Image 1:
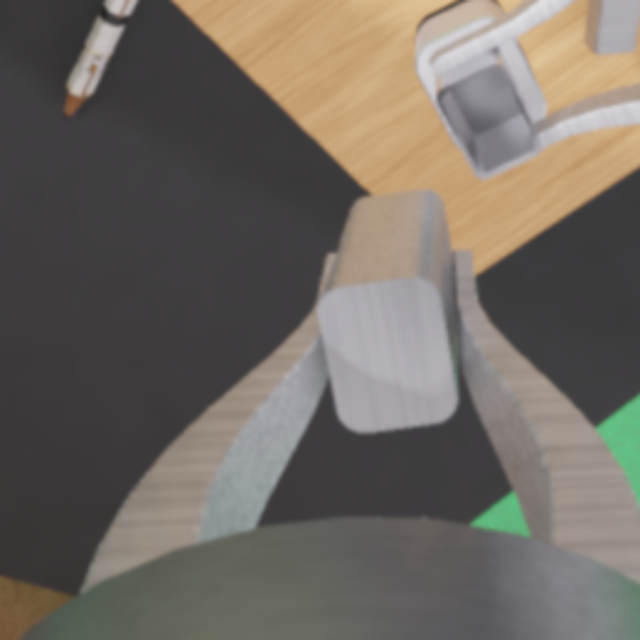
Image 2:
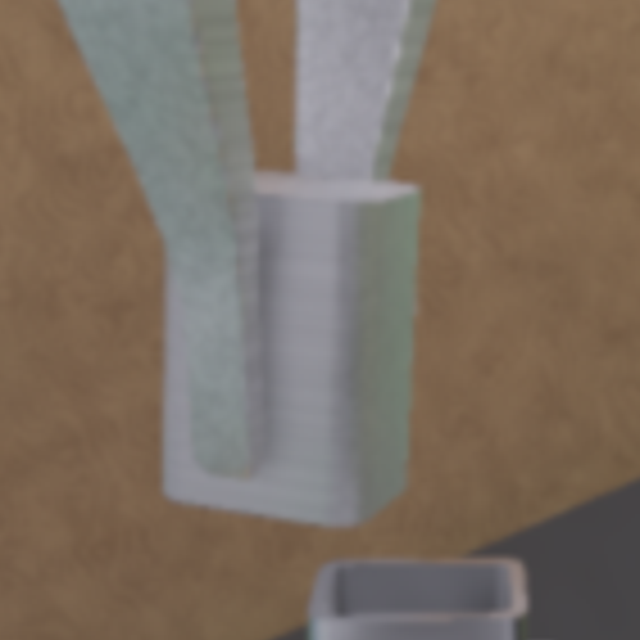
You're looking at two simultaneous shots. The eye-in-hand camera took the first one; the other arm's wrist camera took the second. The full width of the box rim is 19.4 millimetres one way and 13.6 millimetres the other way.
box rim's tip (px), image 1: x=489, y=122
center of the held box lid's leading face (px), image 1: x=404, y=251
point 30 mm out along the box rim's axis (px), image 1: x=506, y=194
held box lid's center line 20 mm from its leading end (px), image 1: x=395, y=307
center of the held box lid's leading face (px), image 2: x=287, y=490
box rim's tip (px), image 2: x=419, y=588
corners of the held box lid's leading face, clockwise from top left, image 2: x=149, y=498, x=226, y=454, x=415, y=482, x=356, y=532
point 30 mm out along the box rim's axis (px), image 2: x=412, y=270
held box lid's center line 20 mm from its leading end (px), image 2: x=292, y=311
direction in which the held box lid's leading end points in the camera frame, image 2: [-0.06, 0.97, 0.22]
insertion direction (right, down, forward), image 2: [0.01, 0.97, 0.24]
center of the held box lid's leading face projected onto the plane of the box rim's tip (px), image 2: x=287, y=499
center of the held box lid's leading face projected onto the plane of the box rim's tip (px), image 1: x=404, y=248

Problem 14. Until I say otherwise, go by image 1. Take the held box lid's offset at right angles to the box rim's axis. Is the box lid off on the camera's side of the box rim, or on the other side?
the other side

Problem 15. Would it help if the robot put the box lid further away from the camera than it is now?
No

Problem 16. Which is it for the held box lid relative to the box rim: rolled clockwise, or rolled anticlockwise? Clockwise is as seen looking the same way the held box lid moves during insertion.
clockwise

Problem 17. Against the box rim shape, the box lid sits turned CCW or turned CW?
CW

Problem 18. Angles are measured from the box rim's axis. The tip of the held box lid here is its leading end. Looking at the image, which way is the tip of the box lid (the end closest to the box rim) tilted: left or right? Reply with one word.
right

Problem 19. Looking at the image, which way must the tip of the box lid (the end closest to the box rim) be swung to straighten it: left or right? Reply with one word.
left

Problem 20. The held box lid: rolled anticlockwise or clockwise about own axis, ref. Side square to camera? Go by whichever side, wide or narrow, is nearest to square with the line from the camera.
anticlockwise

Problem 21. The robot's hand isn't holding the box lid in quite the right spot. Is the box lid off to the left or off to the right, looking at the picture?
It's off to the left.

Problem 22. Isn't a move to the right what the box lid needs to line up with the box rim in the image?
Yes

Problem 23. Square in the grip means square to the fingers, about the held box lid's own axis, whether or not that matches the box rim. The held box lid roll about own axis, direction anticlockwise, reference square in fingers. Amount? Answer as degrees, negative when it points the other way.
8

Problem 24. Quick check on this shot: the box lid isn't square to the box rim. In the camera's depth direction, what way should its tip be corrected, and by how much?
Toward the camera, 3°

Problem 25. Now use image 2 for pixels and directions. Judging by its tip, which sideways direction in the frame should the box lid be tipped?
Right

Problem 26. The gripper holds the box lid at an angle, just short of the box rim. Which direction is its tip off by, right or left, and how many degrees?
Left, 4 degrees
